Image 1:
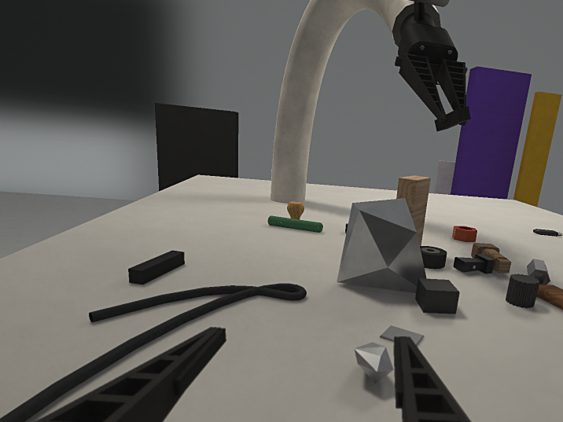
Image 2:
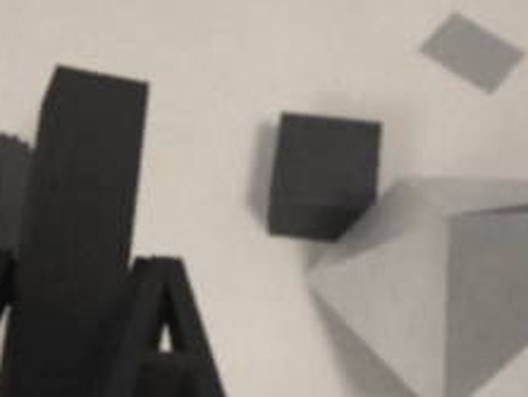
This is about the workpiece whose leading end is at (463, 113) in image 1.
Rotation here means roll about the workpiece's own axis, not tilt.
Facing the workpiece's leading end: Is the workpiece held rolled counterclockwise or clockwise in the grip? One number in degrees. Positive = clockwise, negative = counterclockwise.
-19
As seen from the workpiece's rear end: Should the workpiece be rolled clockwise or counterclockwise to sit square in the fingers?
Counterclockwise
